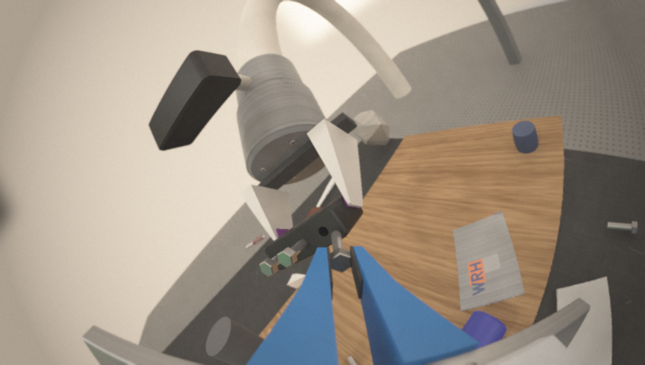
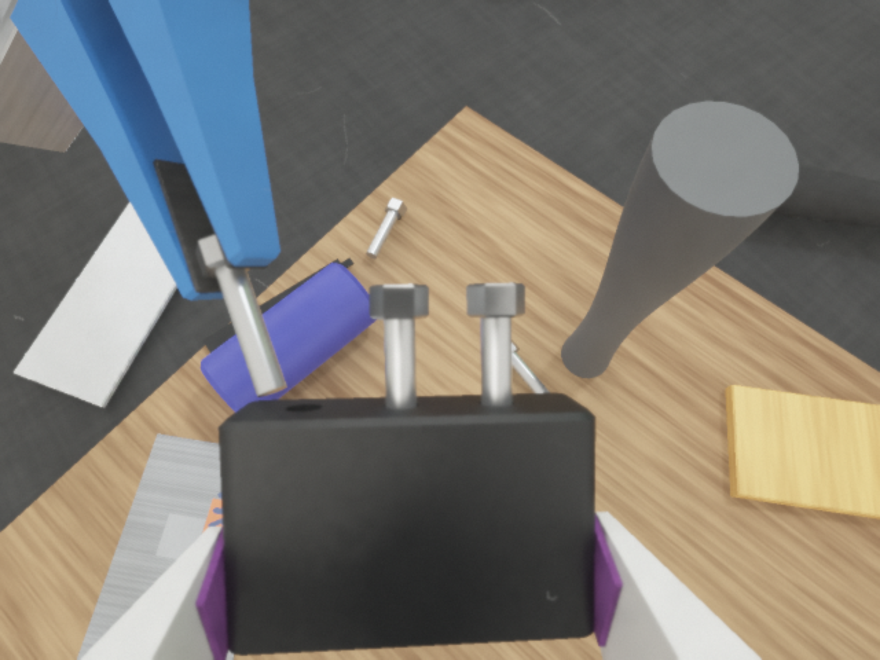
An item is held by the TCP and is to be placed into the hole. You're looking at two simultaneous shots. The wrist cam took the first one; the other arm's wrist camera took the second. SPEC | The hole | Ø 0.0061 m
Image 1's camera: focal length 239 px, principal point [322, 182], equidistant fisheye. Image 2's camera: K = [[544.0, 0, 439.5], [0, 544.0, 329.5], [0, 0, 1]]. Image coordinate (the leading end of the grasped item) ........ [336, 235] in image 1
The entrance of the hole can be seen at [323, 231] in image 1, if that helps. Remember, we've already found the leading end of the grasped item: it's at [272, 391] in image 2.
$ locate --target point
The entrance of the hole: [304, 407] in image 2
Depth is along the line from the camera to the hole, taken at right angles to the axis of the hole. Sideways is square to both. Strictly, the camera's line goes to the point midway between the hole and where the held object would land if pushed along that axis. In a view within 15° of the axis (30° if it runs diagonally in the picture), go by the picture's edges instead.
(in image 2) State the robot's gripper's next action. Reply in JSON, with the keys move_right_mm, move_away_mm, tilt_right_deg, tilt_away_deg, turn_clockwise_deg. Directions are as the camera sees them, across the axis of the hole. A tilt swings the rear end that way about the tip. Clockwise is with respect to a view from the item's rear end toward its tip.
{"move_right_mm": 5.2, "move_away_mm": -6.2, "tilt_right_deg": 16, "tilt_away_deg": -18, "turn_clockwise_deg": 0}
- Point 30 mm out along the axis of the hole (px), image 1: [297, 256]
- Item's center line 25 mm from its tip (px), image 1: [340, 258]
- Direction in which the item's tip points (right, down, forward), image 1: [-0.02, -0.19, 0.98]
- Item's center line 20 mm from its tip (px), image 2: [237, 289]
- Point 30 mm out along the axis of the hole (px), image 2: [298, 230]
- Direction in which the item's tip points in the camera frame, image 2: [0.36, 0.92, -0.14]
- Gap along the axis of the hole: 2.0 mm
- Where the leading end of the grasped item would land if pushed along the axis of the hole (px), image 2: [272, 402]
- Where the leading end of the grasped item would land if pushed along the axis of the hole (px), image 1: [337, 233]

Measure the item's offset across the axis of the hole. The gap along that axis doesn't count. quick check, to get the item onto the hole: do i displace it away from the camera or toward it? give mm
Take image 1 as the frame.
away from the camera, 5.0 mm

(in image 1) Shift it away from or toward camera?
Away

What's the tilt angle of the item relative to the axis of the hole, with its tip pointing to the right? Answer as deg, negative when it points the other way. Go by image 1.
-18

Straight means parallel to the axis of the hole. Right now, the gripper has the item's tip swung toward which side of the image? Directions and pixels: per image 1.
Left
